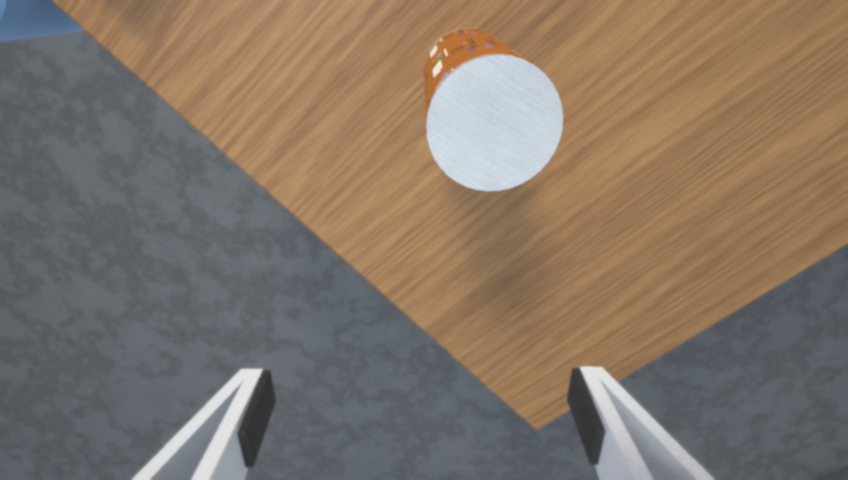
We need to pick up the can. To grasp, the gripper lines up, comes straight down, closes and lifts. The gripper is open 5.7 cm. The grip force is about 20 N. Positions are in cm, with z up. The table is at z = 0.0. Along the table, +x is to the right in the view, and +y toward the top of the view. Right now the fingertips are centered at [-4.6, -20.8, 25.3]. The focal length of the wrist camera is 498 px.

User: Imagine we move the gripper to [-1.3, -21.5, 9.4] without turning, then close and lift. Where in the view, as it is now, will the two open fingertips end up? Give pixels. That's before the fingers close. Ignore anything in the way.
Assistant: [430, 160] and [547, 159]

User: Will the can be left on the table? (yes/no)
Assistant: yes

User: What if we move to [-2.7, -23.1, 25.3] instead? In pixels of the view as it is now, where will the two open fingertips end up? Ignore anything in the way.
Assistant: [377, 463] and [642, 461]

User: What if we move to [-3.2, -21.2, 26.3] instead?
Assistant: [339, 436] and [657, 434]
